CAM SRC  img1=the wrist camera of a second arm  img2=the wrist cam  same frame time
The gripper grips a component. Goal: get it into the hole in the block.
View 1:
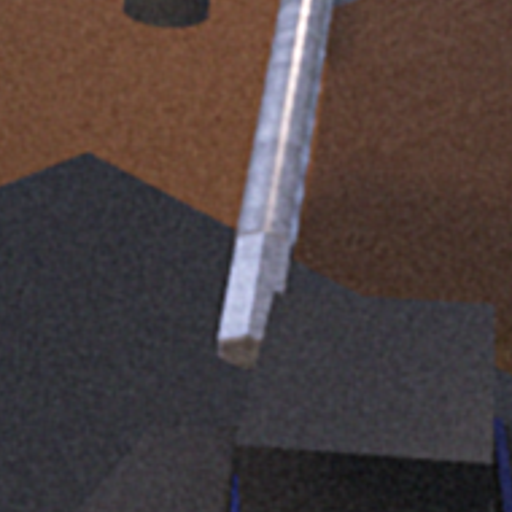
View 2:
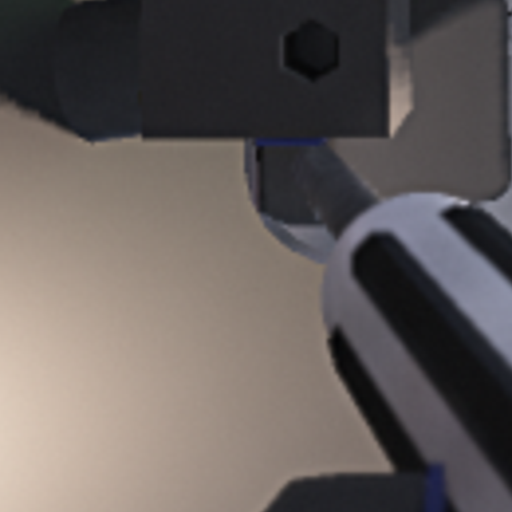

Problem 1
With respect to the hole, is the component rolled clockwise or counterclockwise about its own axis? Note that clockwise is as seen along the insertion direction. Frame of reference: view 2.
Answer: Clockwise
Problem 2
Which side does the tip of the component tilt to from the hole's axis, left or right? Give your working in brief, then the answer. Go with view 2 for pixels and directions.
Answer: Tip at (315, 168)
50 mm back along its center line: (430, 305)
If it were straight, that would be at (188, 317)
The difference has a component of 235.4 px right
At about 14.41 px/mm, that's 235.4 / 14.41 = 16.3 mm
Its back end leans asin(16.3 / 50) = 19° that way, so its tip points left
Answer: Left
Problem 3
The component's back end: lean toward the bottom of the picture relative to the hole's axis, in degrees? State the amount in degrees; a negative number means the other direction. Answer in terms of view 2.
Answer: 0
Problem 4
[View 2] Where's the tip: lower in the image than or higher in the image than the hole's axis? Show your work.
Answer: Tip at (315, 168), hole at (308, 51)
Gap along the axis ≈ 0.9 mm
Pushed straight in, it lands at (317, 166)
Its miss has a component of 115.1 px toward the bottom of the picture
Scale that way ≈ 10.56 px/mm
Offset = 115.1 / 10.56 = 10.9 mm
Answer: Lower
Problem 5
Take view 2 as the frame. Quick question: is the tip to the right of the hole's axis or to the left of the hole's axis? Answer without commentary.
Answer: Right
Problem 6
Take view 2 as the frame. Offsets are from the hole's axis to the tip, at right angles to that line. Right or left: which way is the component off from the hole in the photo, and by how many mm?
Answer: Right, 0.7 mm
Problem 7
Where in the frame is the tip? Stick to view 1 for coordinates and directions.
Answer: (245, 354)
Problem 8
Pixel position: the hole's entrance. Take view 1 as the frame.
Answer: (383, 377)
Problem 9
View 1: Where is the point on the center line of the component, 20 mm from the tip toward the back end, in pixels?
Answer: (280, 155)
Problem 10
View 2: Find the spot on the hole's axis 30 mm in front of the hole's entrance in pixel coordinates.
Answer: (241, 106)
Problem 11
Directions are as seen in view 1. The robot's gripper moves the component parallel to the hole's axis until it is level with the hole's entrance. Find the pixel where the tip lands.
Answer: (243, 362)
